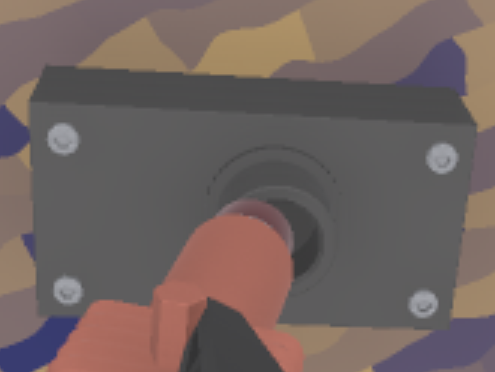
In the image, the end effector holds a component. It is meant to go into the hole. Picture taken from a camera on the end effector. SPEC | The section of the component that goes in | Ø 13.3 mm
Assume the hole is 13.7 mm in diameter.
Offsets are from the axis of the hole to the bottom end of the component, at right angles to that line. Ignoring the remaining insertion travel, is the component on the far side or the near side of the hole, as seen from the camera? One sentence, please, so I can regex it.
It is on the near side.
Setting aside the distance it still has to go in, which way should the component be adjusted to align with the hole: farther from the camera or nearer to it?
Farther
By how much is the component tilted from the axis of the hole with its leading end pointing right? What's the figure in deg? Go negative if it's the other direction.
+12.1
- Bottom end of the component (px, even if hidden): (252, 237)
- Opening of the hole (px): (277, 244)
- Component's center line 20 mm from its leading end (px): (226, 291)
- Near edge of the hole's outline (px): (273, 203)
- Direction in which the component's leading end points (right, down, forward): [0.14, -0.50, 0.85]
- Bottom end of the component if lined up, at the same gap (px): (277, 248)
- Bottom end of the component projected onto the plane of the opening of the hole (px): (252, 234)
